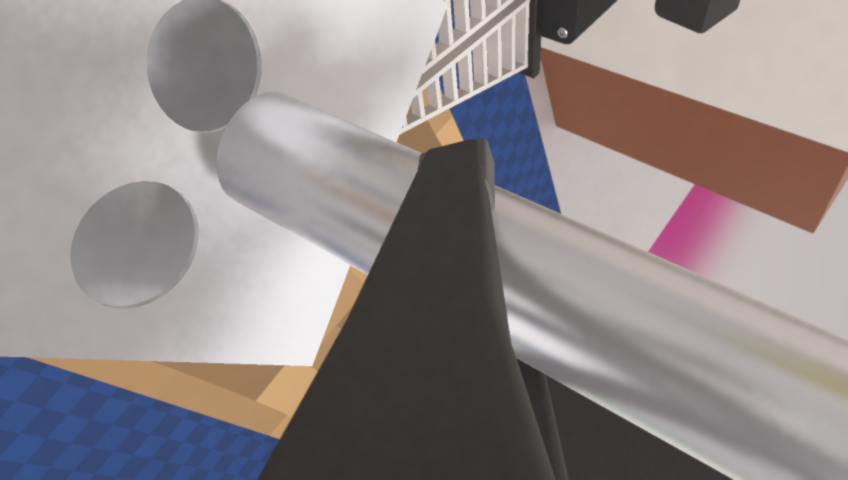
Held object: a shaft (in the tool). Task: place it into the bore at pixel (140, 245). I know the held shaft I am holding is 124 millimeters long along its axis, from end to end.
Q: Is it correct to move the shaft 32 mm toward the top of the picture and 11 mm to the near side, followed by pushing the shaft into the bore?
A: Not yet. That move goes the wrong way. Tilt the shaft's rear end 6° toward the top of the picture and 9° to the near side, pivoting on its tip. Move the shaft 32 mm toward the bottom of the picture and 11 mm to the near side. Then push it straight in.
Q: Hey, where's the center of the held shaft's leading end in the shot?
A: [264, 149]
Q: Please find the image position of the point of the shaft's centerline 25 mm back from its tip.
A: [345, 189]
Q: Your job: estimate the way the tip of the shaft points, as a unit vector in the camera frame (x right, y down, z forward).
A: [-0.82, -0.41, 0.39]
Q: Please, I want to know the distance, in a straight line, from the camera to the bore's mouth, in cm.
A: 15.0 cm
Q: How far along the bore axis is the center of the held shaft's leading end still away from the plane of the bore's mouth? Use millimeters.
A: 12 mm
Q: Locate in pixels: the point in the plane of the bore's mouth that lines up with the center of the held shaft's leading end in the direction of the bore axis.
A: [231, 138]
